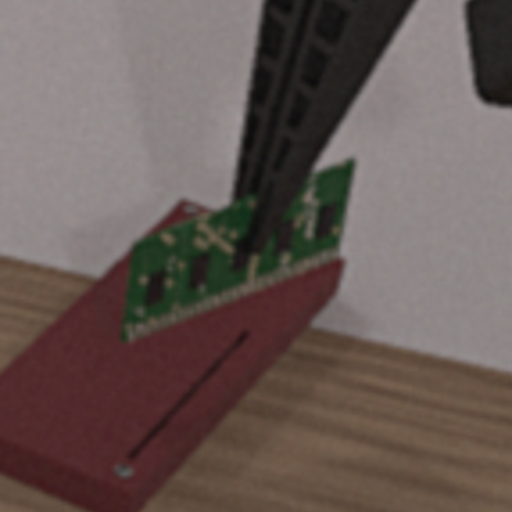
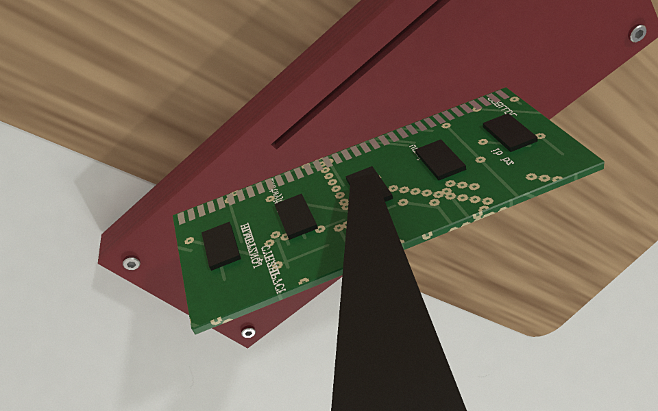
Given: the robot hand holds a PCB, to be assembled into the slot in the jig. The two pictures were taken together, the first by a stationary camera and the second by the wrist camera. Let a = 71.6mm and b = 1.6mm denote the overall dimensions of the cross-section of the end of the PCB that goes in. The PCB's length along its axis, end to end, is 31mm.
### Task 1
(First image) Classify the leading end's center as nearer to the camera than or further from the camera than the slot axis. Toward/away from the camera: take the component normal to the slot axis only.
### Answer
Further

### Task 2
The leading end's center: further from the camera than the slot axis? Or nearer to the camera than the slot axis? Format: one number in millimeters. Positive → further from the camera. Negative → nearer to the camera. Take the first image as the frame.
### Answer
21.7

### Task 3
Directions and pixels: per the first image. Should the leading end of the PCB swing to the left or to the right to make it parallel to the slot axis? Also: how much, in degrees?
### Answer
Left, 3°

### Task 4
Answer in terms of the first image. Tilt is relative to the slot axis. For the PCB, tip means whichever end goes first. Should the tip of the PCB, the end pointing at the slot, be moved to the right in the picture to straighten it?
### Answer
No

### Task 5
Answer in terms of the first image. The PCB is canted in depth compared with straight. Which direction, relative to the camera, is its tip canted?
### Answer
Away from the camera

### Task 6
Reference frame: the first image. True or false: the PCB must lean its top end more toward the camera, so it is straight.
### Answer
False

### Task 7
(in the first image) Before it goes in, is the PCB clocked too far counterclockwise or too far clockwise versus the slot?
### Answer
clockwise

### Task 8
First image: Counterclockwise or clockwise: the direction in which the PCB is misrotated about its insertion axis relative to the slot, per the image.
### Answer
clockwise

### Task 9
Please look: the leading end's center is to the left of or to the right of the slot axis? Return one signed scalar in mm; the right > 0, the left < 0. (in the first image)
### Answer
4.8

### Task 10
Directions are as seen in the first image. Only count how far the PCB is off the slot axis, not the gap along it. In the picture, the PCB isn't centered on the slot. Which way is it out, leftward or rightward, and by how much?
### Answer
Rightward, 4.8 mm
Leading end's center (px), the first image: [230, 298]
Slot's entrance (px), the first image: [190, 392]
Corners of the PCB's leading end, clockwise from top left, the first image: [124, 339], [329, 257], [333, 259], [128, 342]
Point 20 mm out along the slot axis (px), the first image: [205, 328]
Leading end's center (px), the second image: [344, 152]
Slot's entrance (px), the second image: [399, 38]
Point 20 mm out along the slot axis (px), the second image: [433, 78]
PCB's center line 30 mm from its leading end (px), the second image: [404, 243]
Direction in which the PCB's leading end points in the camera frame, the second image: [-0.30, -0.56, 0.77]
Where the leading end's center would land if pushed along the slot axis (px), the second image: [326, 113]
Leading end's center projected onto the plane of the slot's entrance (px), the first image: [218, 351]

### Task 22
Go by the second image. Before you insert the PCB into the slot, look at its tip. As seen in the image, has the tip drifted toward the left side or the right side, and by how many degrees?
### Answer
The left side, 5 degrees

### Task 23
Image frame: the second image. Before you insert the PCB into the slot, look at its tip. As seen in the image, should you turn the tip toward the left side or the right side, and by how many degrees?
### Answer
The right side, 5 degrees
